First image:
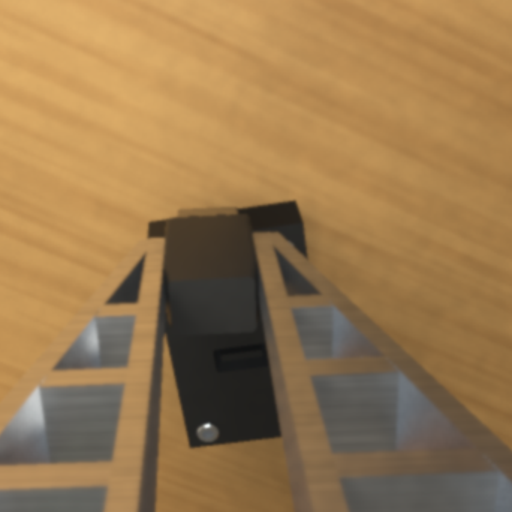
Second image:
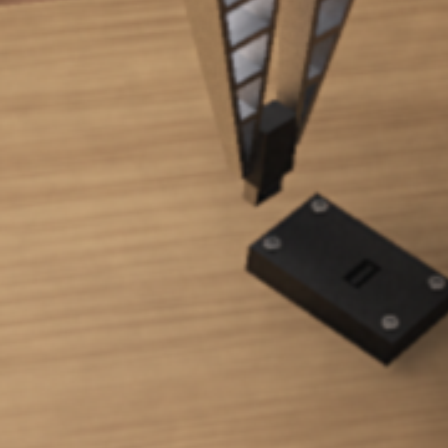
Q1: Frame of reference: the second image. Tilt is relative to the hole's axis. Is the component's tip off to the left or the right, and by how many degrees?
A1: The right, 2°
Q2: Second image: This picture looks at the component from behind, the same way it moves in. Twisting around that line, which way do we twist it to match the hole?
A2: Counterclockwise.
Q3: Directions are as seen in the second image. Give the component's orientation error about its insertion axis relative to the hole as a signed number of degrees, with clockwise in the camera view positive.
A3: 6°
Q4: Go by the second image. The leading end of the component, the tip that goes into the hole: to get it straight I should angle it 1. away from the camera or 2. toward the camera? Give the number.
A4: 1
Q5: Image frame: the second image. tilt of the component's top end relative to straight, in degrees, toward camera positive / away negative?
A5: -2°
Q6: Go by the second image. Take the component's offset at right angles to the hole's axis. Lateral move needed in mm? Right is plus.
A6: 36.5 mm
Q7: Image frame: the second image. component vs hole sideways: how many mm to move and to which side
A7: 36.5 mm, right
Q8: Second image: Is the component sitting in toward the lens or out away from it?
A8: out
